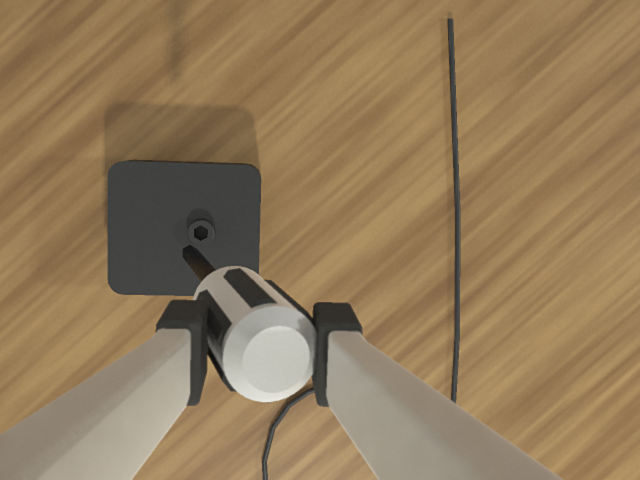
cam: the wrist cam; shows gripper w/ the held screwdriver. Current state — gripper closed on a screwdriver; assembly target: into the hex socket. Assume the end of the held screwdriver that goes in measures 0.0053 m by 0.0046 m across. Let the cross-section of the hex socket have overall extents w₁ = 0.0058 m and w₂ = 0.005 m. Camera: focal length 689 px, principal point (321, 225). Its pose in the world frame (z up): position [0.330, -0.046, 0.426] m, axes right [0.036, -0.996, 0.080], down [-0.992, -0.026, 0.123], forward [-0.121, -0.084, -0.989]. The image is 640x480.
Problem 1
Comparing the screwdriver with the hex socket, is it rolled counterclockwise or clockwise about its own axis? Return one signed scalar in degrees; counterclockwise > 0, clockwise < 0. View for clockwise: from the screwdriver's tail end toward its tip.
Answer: -0.1

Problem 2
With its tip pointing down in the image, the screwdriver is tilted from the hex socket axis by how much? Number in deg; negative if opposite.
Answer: -2.4

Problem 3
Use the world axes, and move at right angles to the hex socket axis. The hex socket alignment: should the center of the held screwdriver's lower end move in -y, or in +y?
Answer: -y

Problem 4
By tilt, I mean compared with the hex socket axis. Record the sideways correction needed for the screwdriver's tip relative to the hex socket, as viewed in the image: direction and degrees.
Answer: Right, 15.0°

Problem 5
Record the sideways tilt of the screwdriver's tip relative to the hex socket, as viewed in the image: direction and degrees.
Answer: Left, 15.0°

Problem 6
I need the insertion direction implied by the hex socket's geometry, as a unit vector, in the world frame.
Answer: [0.00, 0.00, -1.00]

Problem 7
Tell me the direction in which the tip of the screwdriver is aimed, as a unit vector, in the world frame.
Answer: [0.03, 0.26, -0.96]

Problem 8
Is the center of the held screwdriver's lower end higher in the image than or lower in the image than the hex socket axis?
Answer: Lower

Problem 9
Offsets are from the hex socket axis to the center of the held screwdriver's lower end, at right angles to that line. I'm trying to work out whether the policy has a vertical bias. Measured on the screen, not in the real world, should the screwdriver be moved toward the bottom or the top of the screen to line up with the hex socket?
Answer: Top
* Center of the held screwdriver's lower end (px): (189, 252)
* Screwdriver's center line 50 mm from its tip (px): (220, 290)
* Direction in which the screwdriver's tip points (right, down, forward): [-0.34, -0.16, 0.93]
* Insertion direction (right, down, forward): [-0.08, -0.12, 0.99]
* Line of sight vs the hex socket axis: 9.4°
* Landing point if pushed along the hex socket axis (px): (197, 240)
